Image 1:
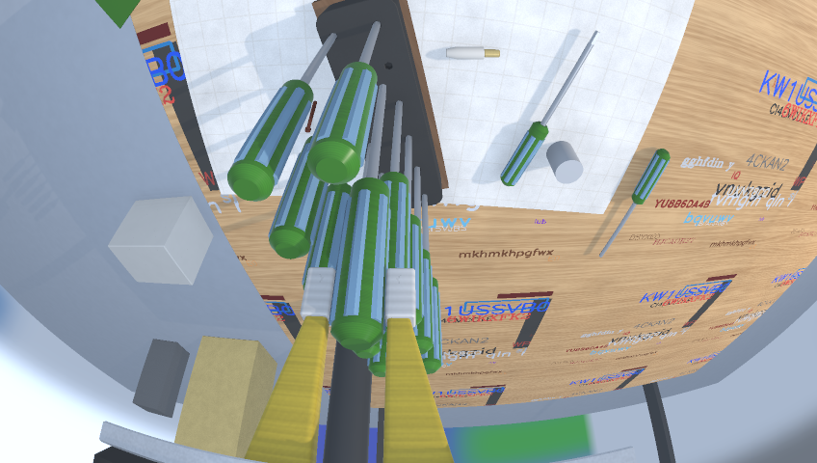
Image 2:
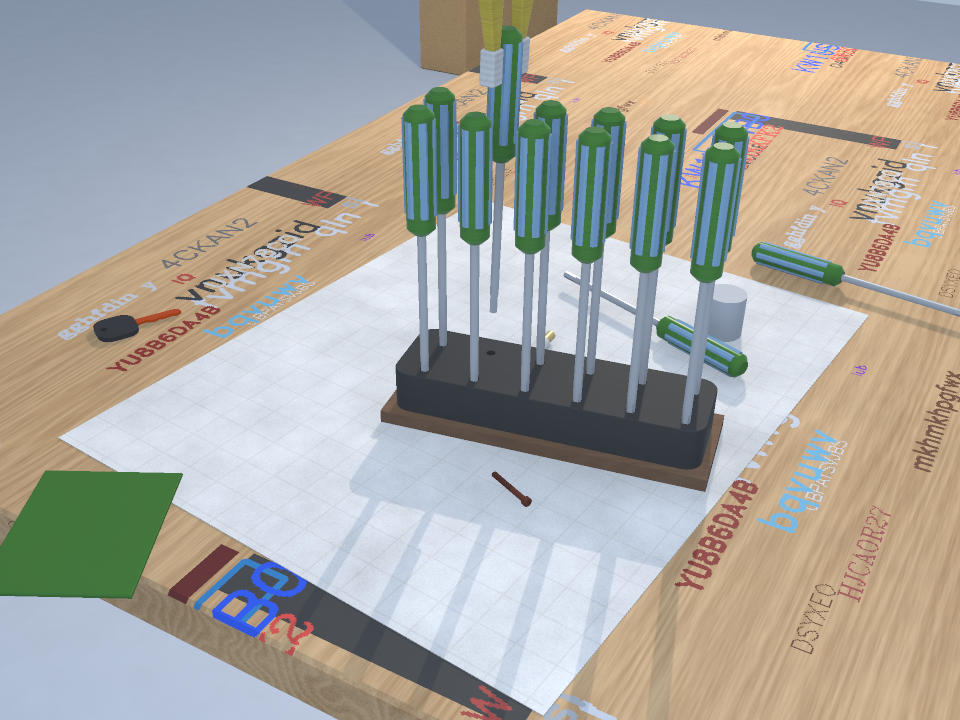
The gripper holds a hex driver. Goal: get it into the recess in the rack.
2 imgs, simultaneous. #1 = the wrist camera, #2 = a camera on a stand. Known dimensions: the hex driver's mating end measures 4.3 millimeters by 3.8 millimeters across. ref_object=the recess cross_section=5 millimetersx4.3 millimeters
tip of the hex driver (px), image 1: (382, 87)
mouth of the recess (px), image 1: (388, 66)
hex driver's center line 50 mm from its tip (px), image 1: (376, 137)
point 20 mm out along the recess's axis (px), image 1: (386, 78)
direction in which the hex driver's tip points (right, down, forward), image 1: [0.00, -0.75, 0.66]
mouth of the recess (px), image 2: (490, 352)
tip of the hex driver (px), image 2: (493, 311)
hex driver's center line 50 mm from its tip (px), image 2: (497, 222)
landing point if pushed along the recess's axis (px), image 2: (492, 355)
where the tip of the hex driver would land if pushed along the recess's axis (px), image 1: (386, 69)
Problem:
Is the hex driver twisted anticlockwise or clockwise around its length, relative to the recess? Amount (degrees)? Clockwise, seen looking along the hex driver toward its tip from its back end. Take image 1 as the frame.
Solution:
Hard to tell from this view: probably between 34° clockwise and 0°. I'd look again from closer, or from another side.
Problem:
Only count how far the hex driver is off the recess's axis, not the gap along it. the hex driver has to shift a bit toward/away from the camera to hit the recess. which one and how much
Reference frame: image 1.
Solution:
toward, 2 mm
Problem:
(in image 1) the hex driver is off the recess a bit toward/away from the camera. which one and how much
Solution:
away, 2 mm
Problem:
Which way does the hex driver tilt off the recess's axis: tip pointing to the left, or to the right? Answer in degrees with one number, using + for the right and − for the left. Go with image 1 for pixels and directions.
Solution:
-1
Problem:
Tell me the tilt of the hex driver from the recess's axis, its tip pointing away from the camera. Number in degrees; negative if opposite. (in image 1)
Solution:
-1
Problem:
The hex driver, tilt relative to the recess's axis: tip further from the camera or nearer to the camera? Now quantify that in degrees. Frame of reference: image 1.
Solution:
nearer, 1°
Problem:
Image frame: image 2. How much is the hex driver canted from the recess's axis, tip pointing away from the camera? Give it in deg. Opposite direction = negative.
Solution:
0
